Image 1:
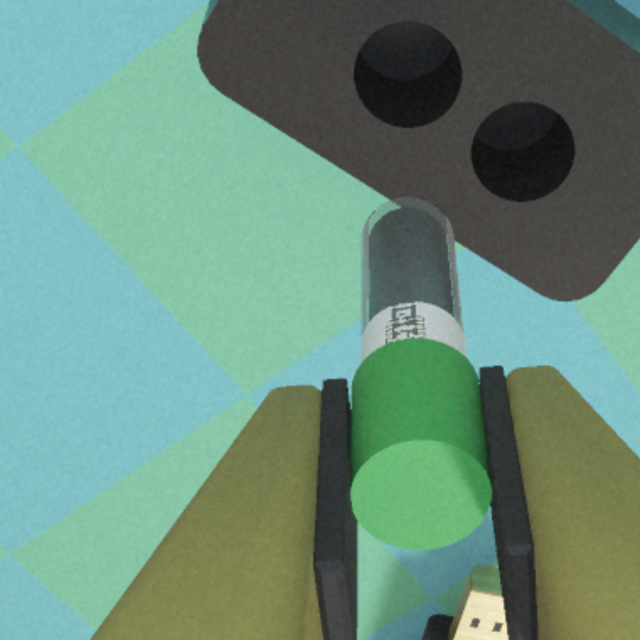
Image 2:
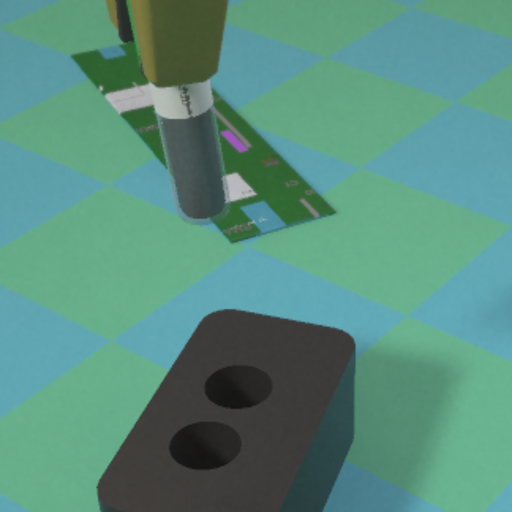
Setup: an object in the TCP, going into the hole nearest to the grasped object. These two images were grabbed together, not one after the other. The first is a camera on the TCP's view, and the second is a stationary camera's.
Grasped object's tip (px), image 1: (407, 234)
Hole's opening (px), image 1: (408, 75)
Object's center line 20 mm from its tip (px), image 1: (413, 354)
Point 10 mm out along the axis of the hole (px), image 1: (410, 105)
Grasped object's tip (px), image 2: (204, 211)
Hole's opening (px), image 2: (238, 386)
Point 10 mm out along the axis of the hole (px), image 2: (235, 341)
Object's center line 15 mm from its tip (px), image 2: (188, 127)
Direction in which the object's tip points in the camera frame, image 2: [0.07, 0.74, 0.67]
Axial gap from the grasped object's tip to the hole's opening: 35.9 mm
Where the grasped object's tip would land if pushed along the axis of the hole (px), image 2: (218, 386)
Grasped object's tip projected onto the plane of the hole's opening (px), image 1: (399, 105)

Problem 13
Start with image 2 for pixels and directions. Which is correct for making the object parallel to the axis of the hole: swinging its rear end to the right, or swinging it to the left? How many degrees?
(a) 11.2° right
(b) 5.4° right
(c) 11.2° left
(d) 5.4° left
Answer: b

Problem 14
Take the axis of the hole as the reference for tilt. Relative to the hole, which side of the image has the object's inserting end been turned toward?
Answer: Right

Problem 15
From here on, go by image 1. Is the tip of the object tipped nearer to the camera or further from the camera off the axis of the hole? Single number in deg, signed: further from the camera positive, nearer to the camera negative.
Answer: -5.5
